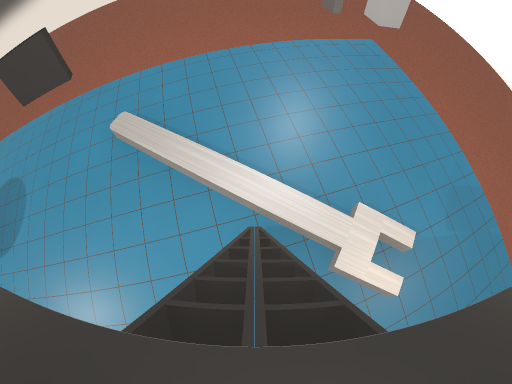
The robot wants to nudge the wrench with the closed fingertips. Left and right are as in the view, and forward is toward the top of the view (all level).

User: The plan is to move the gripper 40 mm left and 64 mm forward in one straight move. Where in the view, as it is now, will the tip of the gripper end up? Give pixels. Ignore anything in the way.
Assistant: (201, 152)

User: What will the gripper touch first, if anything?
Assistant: The wrench

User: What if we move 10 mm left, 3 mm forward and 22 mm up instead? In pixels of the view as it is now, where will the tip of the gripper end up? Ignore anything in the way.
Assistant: (236, 225)
